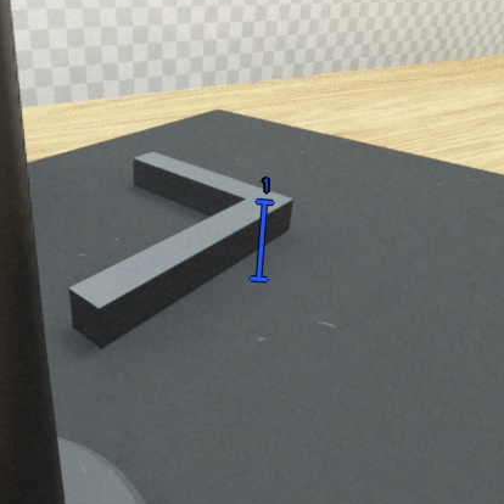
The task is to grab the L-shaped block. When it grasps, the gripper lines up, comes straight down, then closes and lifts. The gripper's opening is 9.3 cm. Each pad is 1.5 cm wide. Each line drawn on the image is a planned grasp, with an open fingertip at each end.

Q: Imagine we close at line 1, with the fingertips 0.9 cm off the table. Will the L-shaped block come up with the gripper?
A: No.
